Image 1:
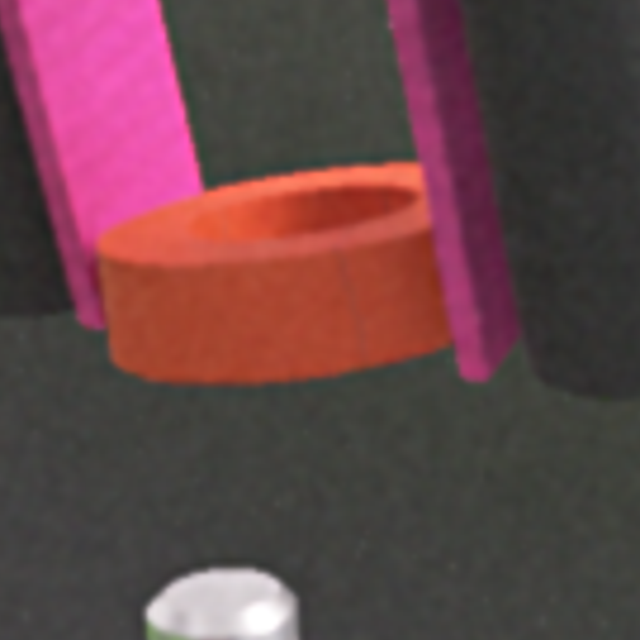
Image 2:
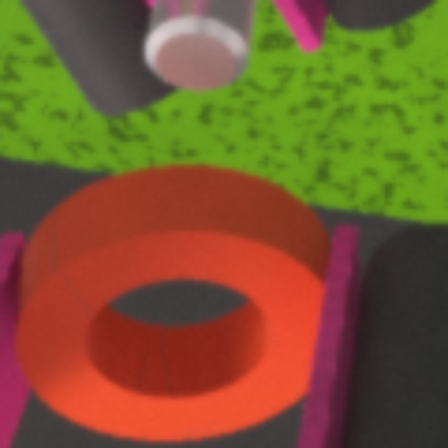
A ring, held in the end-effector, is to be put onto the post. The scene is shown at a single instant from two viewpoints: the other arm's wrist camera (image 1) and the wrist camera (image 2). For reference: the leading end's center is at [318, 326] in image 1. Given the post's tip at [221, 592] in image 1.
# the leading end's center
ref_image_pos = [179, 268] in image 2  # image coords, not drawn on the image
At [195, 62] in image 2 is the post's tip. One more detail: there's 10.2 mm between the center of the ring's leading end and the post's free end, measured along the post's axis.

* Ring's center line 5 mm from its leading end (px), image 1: [305, 222]
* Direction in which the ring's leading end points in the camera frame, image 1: [0.11, 0.99, 0.10]
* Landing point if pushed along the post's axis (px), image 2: [199, 145]
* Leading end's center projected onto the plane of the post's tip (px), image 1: [323, 534]
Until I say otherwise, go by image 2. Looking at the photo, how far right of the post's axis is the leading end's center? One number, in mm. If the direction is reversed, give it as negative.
1.1
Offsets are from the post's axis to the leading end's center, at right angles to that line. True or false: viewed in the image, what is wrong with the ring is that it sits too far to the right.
True
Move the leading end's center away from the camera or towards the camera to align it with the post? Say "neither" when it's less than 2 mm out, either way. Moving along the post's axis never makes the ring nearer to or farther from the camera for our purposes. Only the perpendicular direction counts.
Towards
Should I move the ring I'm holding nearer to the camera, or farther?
I should move it nearer.
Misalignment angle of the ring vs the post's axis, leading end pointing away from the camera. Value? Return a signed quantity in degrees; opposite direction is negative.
2
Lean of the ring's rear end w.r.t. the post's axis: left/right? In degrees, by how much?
6° right
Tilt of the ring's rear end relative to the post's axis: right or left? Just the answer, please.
Right
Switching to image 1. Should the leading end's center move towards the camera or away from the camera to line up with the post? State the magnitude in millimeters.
6.2 mm towards
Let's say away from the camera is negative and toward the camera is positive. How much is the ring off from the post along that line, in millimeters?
-6.2 mm
